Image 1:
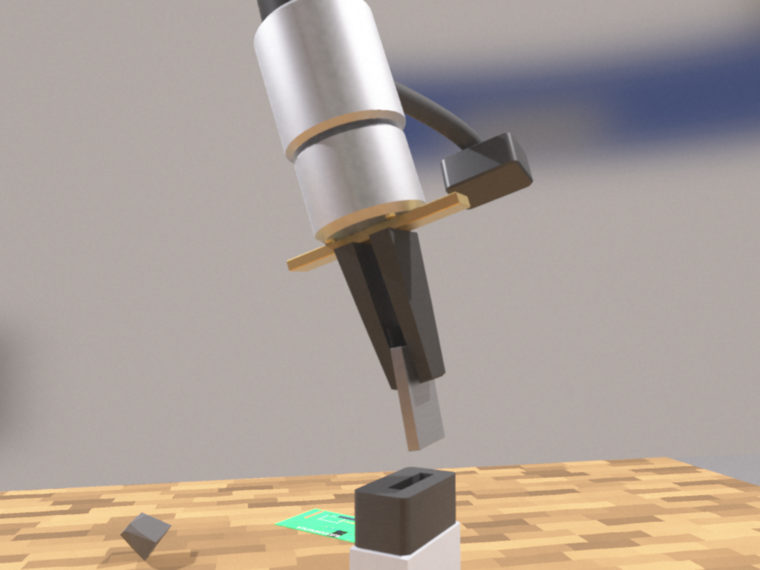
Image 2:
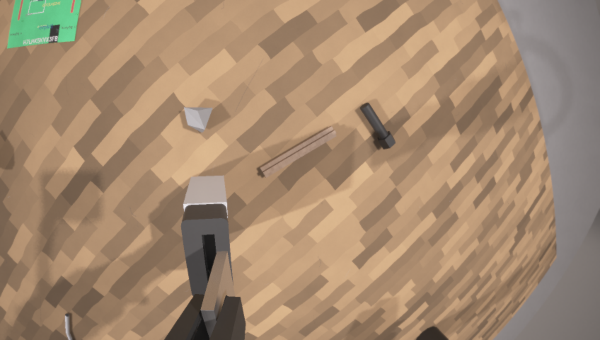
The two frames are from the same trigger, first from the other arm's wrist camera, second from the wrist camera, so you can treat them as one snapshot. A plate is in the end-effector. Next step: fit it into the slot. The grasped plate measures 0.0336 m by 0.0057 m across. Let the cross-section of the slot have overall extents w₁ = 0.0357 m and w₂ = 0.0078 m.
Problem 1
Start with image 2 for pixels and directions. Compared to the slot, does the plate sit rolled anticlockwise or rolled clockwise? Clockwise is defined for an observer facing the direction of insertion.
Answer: anticlockwise
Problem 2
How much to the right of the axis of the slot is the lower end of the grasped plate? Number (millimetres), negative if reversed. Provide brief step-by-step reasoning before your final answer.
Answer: Leading end at [226, 276], slot at [210, 260]
Gap along the axis ≈ 18.2 mm
Pushed straight in, it lands at [224, 259]
Its miss has a component of 14.1 px to the right
Scale that way ≈ 1.6 px/mm
Offset = 14.1 / 1.6 = 8.8 mm
Final answer: 8.8
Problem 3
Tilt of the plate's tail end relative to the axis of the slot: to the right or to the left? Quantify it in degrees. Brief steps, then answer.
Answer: Leading end at [226, 276]
30 mm back along its center line: [219, 311]
If it were straight, that would be at [230, 310]
The difference has a component of 11.2 px to the left
At about 2.06 px/mm, that's 11.2 / 2.06 = 5.4 mm
Its tail end leans asin(5.4 / 30) = 10° that way, so its leading end points to the right
Final answer: 10° left
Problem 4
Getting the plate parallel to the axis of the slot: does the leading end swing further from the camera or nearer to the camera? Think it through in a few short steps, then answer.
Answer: Leading end at [226, 276]
30 mm back along its center line: [219, 311]
If it were straight, that would be at [230, 310]
The difference has a component of 1.4 px further from the camera
At about 1.51 px/mm, that's 1.4 / 1.51 = 0.9 mm
Its tail end leans asin(0.9 / 30) = 2° that way, so its leading end points nearer to the camera
Final answer: further
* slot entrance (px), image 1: [411, 480]
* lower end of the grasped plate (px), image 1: [427, 444]
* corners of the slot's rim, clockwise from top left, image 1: [386, 488], [420, 472], [434, 474], [401, 490]
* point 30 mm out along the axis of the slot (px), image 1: [411, 417]
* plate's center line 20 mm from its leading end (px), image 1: [420, 402]
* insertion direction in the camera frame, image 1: [0.00, 1.00, -0.06]
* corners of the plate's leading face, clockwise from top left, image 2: [217, 251], [227, 250], [235, 298], [226, 298]
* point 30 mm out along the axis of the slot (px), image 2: [211, 289]
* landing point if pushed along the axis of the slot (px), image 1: [427, 483]
